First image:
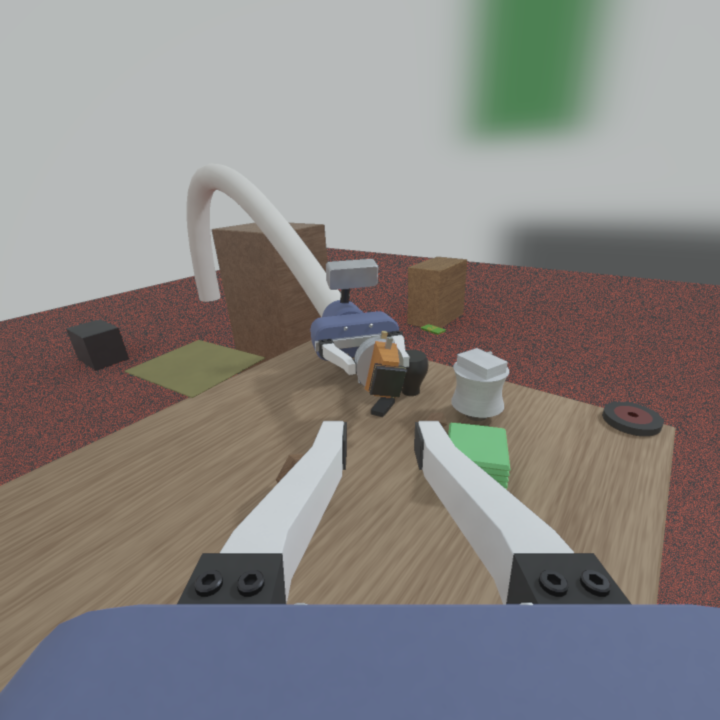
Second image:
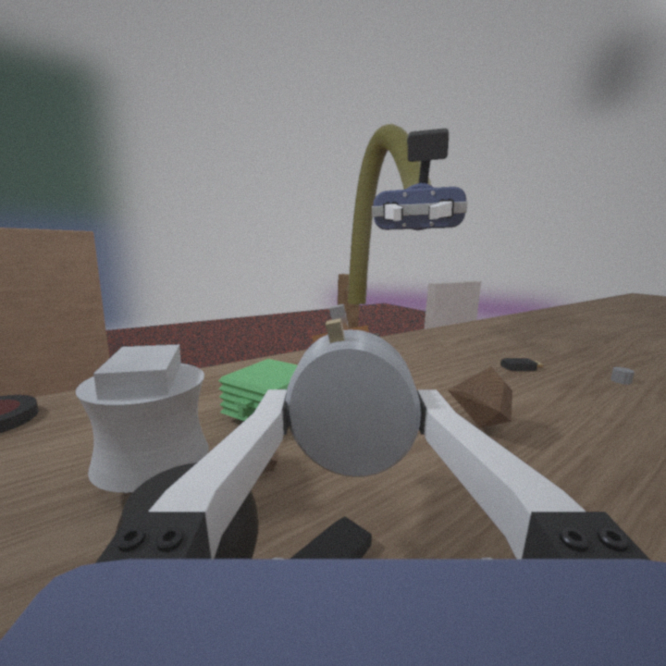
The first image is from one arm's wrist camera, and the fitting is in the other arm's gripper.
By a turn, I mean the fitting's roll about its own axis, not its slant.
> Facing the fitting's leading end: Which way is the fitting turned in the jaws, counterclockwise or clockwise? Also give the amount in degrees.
12° clockwise

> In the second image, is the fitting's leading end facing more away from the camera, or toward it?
Away
